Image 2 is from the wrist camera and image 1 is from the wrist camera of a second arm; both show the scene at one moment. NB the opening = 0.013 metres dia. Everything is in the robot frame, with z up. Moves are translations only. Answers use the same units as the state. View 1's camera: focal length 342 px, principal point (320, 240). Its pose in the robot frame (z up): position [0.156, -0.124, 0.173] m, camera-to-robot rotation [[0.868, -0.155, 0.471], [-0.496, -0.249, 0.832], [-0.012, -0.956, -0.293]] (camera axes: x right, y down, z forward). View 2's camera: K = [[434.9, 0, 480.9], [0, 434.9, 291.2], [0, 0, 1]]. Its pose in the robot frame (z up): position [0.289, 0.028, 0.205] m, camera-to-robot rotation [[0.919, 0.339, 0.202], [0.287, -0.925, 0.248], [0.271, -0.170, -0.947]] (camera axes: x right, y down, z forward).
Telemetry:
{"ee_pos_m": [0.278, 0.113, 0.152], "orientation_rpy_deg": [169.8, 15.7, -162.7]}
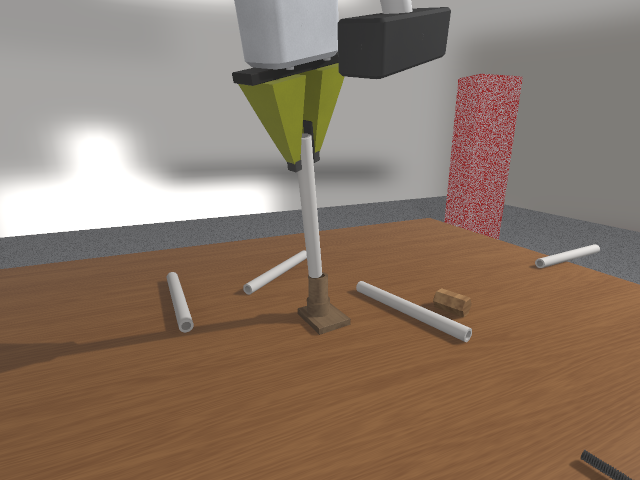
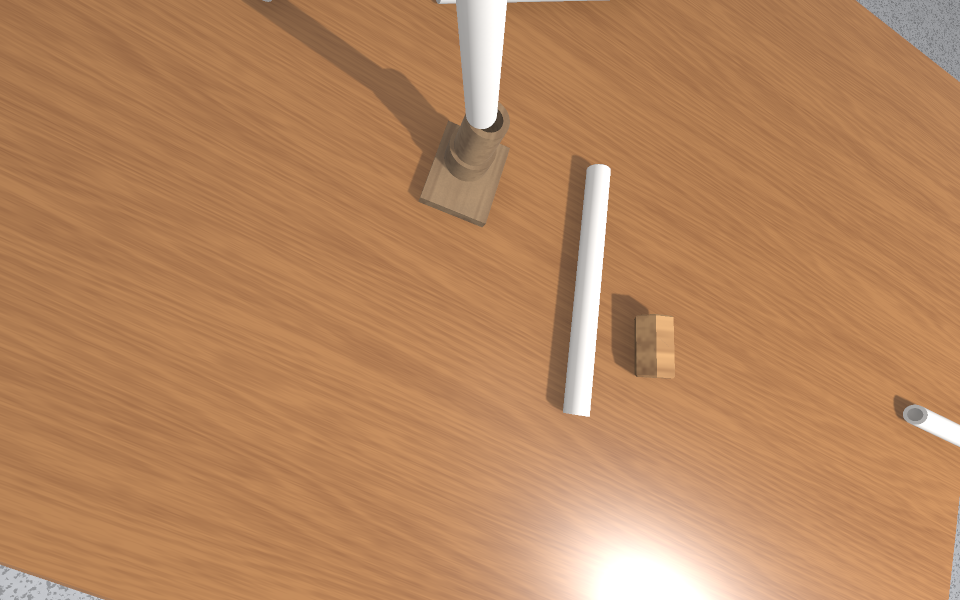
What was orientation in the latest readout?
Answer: [169.8, 15.7, -162.7]
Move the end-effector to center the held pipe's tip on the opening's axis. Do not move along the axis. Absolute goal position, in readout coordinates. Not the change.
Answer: [0.282, 0.115, 0.152]
